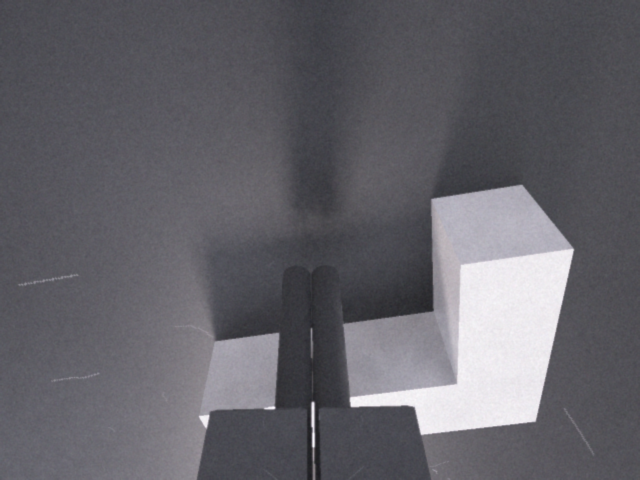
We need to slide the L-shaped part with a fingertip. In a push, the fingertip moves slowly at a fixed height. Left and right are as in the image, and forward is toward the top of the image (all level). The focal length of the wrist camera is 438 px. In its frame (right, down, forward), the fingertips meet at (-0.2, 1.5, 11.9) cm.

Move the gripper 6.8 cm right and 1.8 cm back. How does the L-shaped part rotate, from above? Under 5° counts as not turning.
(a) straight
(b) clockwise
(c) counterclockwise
b
